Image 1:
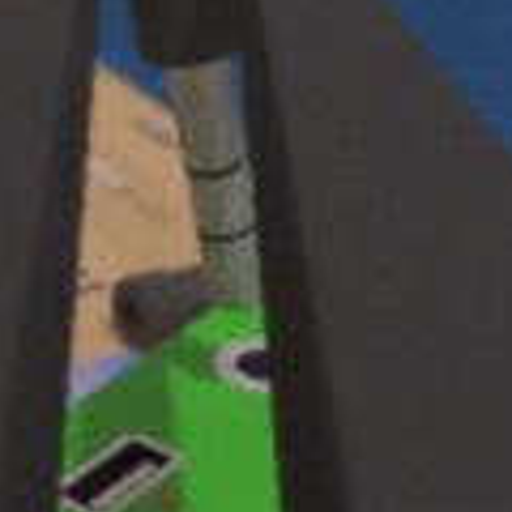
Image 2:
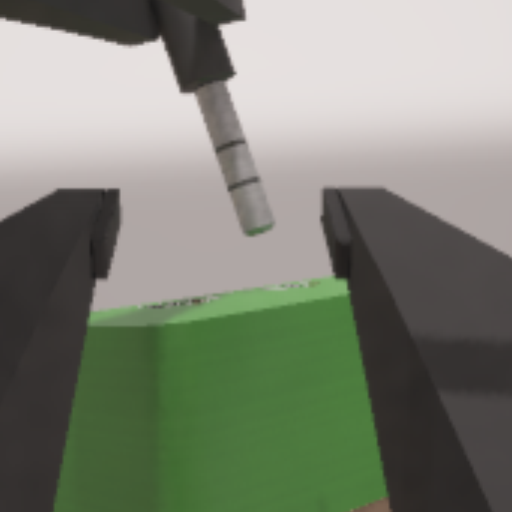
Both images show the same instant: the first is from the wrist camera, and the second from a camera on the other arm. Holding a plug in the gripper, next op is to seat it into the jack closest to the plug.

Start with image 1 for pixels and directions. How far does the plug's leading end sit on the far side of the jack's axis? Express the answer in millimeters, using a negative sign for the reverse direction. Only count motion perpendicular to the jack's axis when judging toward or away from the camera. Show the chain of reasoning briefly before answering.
Image 1: tip at x=240, y=301, jack at x=265, y=365
Image 2: tip at x=261, y=233, jack at x=291, y=286
Let g be the gap along the axis, d the offset away from image 1's camera, and s the offset to the right in image 1
s ≈ -3.4 mm
In image 1 it looks 6.5 mm out along the axis: 0.84 g + 0.54 d + 0.01 s = 6.5
In image 2 it looks 10.3 mm out along the axis: 1.0 g + 0.05 d - 0.01 s = 10.3
Solving: g = 10.5 mm, d = -4.2 mm
Final answer: -4.2

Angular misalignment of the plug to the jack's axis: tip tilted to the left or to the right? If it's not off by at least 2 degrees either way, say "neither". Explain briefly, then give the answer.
Tip at x=240, y=301
30 mm back along its center line: x=194, y=45
If it were straight, that would be at x=265, y=42
The difference has a component of 70.8 px to the left
At about 10.11 px/mm, that's 70.8 / 10.11 = 7.0 mm
Its tail end leans asin(7.0 / 30) = 13° that way, so its tip points to the right
Final answer: right
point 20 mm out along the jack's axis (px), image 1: x=282, y=207
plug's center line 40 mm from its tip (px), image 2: x=191, y=34
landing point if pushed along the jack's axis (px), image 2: x=267, y=289
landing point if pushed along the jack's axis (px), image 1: x=231, y=383
